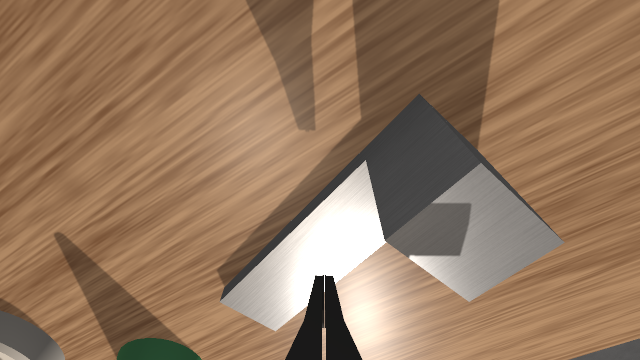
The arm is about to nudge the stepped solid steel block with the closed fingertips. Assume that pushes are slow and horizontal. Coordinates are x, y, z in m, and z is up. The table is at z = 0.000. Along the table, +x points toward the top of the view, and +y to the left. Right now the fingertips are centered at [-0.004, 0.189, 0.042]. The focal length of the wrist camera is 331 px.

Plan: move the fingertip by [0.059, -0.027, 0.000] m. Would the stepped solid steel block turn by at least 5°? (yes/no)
yes

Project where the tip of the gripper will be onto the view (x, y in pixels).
[409, 155]

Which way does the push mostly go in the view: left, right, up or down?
up

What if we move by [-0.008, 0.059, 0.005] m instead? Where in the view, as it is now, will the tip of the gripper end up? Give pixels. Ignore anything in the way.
[184, 303]

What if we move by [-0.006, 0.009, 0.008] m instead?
[301, 308]
